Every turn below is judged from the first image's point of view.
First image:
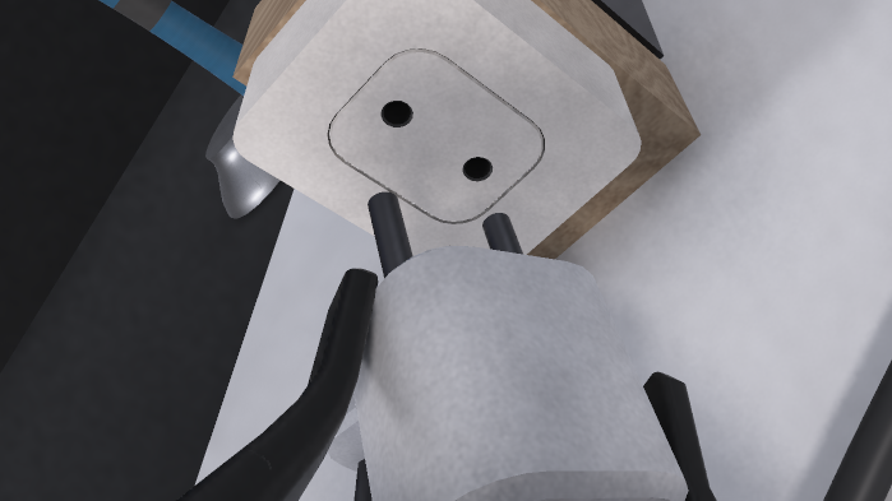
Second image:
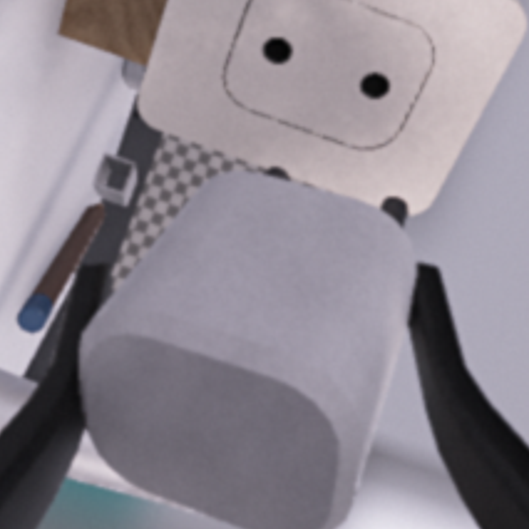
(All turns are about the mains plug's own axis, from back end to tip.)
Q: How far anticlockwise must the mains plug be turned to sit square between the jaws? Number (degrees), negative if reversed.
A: 4.2
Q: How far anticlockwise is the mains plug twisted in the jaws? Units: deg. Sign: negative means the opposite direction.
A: -4.2
